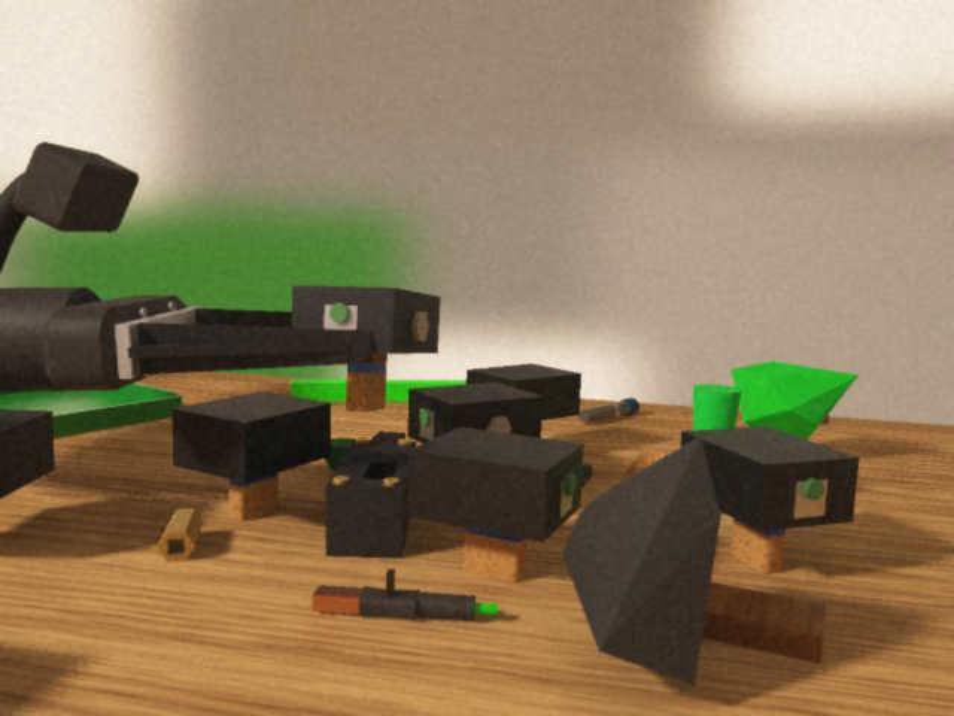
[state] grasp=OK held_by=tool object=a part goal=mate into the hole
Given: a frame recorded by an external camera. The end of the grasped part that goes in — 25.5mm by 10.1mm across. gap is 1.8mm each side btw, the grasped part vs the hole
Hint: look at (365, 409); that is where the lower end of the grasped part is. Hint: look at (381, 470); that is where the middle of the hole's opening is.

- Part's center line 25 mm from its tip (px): (368, 355)
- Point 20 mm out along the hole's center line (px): (382, 427)
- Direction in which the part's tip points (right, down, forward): [-0.04, 1.00, 0.02]
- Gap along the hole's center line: 27.4 mm
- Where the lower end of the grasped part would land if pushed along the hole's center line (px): (364, 467)
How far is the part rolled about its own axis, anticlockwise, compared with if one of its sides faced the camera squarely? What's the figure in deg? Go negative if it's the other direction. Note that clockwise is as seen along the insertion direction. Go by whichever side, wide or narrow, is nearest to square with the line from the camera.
-24
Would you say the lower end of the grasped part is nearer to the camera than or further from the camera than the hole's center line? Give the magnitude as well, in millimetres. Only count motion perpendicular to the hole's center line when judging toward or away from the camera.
Unclear from this view: probably between 3.0 mm nearer and 8.0 mm further. A closer look or another angle would help.
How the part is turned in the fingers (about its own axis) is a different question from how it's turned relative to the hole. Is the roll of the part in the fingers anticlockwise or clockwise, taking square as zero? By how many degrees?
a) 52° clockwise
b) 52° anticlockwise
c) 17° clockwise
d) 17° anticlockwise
c
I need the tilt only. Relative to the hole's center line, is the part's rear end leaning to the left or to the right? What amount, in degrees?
Right, 1°
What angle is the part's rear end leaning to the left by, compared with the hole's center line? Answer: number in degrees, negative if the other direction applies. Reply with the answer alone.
-1
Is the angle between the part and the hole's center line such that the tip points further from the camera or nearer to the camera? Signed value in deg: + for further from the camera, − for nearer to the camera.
-7
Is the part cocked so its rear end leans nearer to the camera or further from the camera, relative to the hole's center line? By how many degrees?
Further, 7°
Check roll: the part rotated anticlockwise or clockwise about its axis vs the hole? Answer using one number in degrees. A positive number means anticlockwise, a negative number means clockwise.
-17
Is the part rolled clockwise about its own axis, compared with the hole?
Yes
